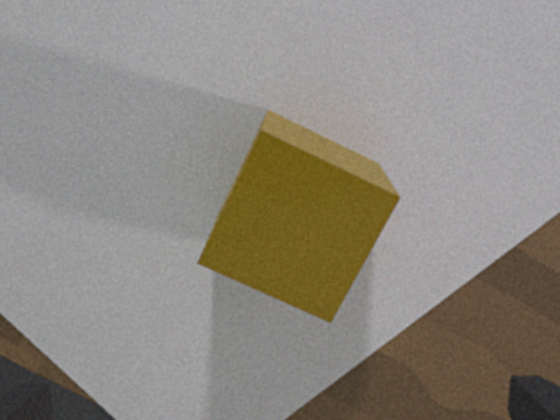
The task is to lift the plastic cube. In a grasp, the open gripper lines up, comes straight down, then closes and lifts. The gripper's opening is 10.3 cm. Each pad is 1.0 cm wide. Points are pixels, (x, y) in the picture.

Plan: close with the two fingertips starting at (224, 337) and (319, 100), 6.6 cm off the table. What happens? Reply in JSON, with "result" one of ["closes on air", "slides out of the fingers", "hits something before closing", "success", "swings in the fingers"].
{"result": "closes on air"}
